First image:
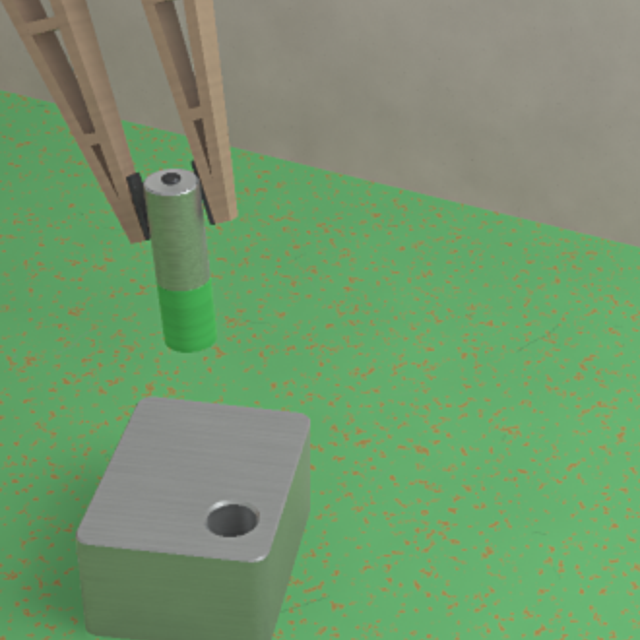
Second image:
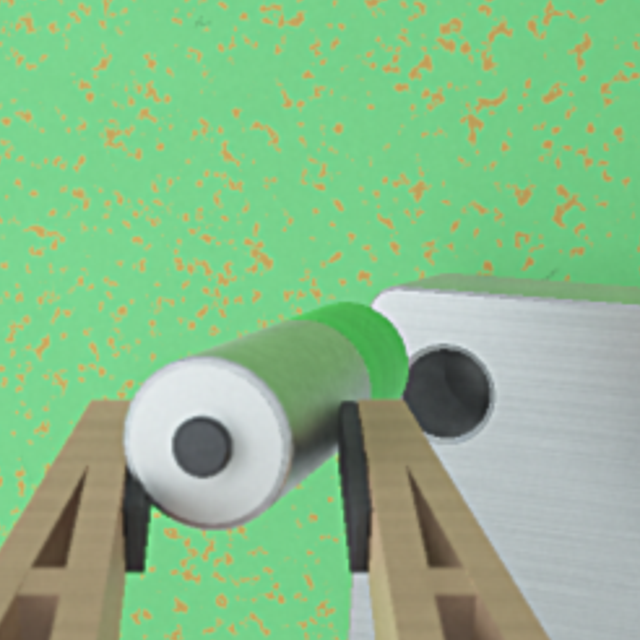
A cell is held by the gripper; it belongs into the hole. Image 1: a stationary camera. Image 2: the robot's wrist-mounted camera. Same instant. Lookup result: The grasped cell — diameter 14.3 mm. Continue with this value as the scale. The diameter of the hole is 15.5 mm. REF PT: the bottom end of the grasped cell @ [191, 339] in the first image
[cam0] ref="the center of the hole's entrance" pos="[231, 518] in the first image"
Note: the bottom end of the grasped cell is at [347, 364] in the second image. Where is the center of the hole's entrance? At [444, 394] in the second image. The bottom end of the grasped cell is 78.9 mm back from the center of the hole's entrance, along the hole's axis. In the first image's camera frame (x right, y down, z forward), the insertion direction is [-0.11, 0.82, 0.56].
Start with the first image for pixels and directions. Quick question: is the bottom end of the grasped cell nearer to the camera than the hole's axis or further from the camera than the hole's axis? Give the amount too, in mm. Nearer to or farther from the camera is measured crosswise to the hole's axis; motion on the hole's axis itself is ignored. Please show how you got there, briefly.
The first image: tip at [191, 339], hole at [231, 518]
The second image: tip at [347, 364], hole at [444, 394]
Let g be the gap along the axis, d the offset away from the first image's camera, and s the offset to the right in the first image
s ≈ -9.5 mm
In the first image it looks 50.0 mm out along the axis: 0.75 g + 0.66 d + 0.01 s = 50.0
In the second image it looks -8.8 mm across the axis (down is positive): 0.93 d - 0.38 s = -8.8
Solving: g = 78.5 mm, d = -13.3 mm
Final answer: 13.3 mm nearer

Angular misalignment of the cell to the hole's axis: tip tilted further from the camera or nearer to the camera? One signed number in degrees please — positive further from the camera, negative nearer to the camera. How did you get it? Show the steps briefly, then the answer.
If it were straight, the cell would be seen about 55° from end-on
It's seen about 56° from end-on
Its tail end leans 56 - 55 = 1° further from the camera, so its tip points nearer to the camera
Final answer: -1

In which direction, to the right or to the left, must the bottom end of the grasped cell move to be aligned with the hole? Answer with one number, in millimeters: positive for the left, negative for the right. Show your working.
Tip at [191, 339], hole at [231, 518]
Gap along the axis ≈ 78.9 mm
Pushed straight in, it lands at [201, 549]
Its miss has a component of 31.6 px to the left
Scale that way ≈ 3.34 px/mm
Offset = 31.6 / 3.34 = 9.5 mm
Final answer: -9.5

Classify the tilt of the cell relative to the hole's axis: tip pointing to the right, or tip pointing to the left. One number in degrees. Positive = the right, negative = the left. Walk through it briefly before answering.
Tip at [191, 339]
50 mm back along its center line: [171, 180]
If it were straight, that would be at [183, 182]
The difference has a component of 11.9 px to the left
At about 3.99 px/mm, that's 11.9 / 3.99 = 3.0 mm
Its tail end leans asin(3.0 / 50) = 3° that way, so its tip points to the right
Final answer: 3

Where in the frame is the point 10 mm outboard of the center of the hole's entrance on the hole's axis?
[230, 494]

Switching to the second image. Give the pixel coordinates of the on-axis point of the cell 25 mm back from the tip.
[288, 397]

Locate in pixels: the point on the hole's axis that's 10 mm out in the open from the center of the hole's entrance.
[430, 403]

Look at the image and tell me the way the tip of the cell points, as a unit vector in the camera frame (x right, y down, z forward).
[0.30, -0.16, 0.94]

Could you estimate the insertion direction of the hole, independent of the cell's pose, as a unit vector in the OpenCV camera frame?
[0.36, -0.14, 0.92]

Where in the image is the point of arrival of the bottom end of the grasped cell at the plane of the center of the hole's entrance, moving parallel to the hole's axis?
[483, 307]

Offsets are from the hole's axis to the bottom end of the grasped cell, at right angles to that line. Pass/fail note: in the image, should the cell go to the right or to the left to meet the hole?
To the left

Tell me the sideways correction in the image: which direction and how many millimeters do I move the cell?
Left, 6.4 mm
